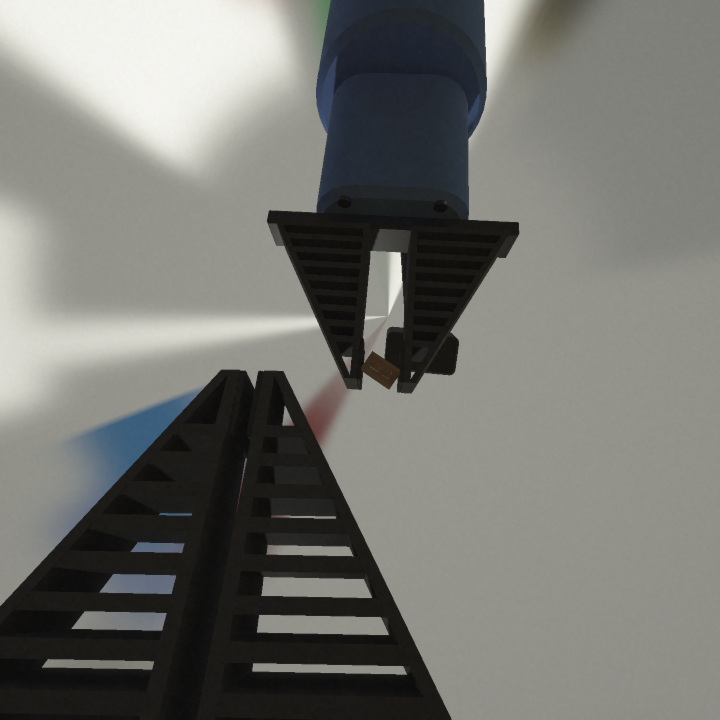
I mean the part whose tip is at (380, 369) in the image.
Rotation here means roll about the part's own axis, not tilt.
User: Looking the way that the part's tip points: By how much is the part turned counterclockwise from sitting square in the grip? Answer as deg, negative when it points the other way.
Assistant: 30

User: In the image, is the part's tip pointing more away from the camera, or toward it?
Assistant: toward
